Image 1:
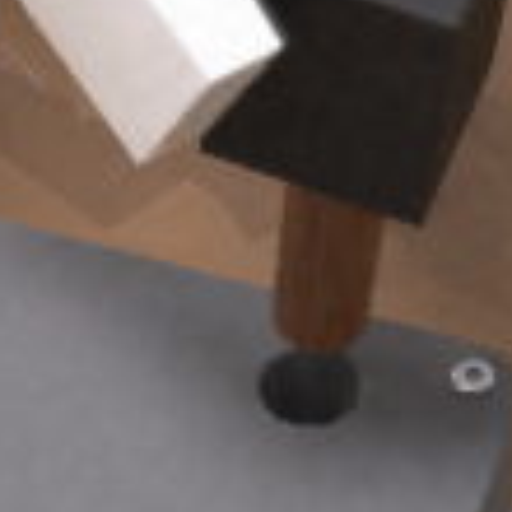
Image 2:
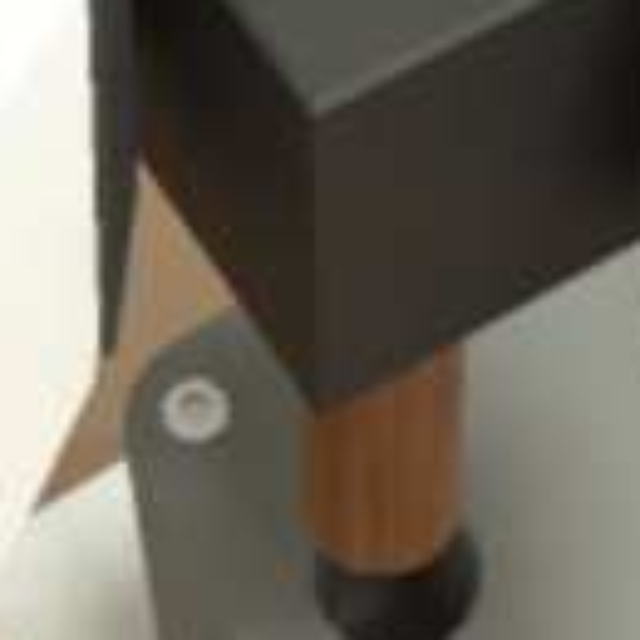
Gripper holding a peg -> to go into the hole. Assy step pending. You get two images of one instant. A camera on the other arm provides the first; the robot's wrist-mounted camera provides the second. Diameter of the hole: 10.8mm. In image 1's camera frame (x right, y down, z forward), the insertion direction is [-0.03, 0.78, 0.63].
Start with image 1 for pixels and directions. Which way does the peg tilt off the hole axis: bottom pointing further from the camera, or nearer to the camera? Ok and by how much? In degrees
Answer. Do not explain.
further, 8 deg
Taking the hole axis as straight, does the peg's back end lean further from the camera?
no
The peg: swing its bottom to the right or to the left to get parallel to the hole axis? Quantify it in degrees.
right, 5 deg
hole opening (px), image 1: (310,383)
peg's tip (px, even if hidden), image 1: (319,318)
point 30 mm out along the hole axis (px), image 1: (306,180)
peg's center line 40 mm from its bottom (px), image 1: (356,62)
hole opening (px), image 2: (396,571)
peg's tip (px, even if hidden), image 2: (380,510)
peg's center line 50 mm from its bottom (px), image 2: (382,7)
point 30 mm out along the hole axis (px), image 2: (396,385)
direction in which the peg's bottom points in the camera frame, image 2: [0.00, 0.75, 0.66]
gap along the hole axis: 9.9 mm
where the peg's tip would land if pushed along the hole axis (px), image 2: (381,566)
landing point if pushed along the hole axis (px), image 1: (320,381)
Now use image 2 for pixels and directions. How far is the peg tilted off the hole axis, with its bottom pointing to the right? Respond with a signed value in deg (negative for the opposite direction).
0
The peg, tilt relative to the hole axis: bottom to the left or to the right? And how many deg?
0 deg
